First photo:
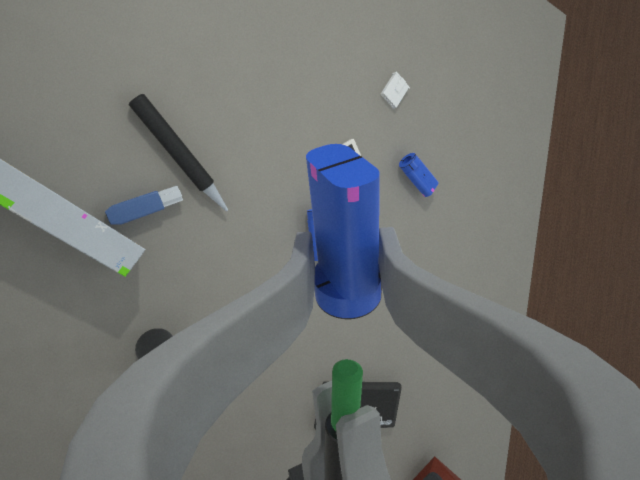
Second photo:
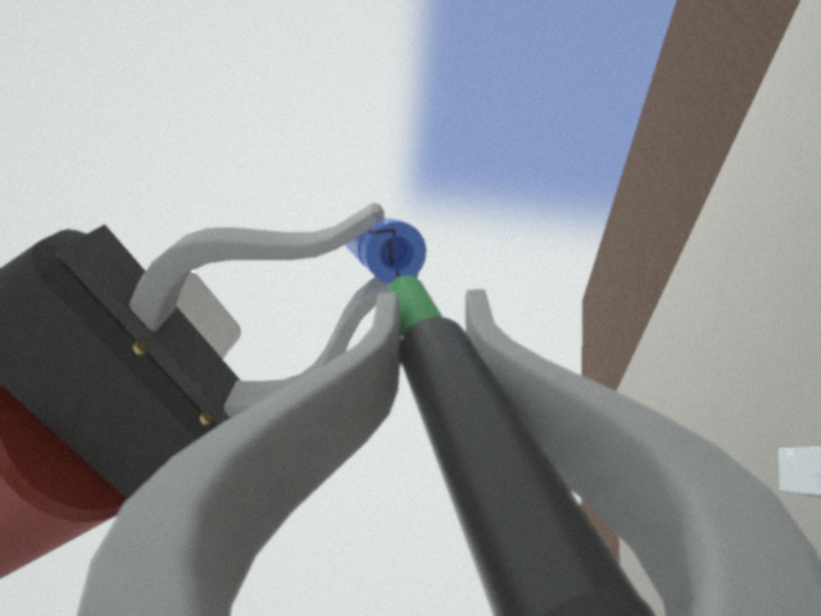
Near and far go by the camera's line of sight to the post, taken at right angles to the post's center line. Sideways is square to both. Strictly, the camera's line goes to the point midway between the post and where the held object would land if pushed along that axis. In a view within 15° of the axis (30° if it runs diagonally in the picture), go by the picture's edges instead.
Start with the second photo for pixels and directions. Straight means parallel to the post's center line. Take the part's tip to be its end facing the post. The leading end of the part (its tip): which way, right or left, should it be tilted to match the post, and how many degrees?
Left, 7°
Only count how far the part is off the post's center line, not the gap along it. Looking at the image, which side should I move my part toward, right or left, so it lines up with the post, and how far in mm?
Left, 3.1 mm
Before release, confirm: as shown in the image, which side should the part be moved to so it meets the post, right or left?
Left
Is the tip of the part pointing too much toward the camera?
Yes
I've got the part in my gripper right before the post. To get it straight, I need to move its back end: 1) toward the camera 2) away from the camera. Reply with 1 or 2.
1
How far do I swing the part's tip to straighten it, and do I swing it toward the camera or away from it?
5°, away from the camera
